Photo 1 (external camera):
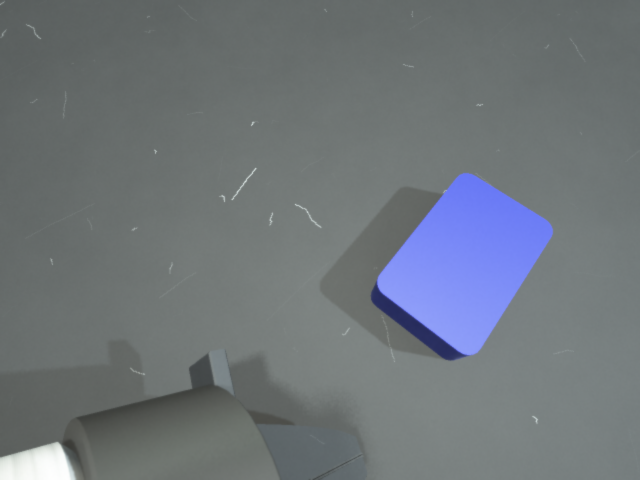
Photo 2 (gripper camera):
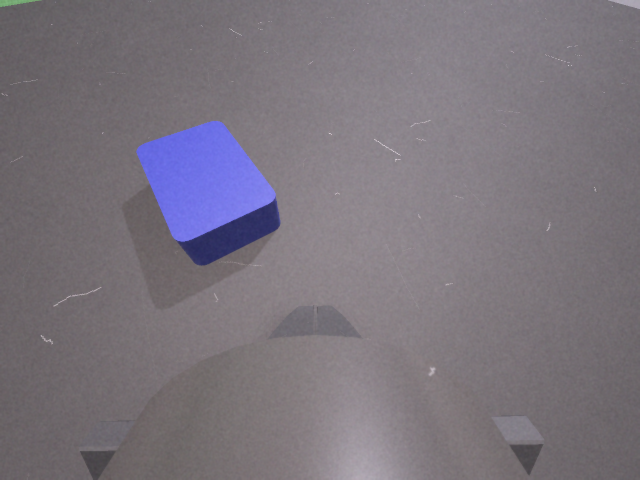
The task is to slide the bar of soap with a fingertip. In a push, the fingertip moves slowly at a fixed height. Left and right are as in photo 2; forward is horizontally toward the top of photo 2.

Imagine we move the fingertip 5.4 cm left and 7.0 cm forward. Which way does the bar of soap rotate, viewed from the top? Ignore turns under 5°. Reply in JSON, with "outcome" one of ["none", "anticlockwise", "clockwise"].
{"outcome": "none"}

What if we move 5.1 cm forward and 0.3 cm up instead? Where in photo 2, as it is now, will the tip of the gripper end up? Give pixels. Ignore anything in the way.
[316, 215]
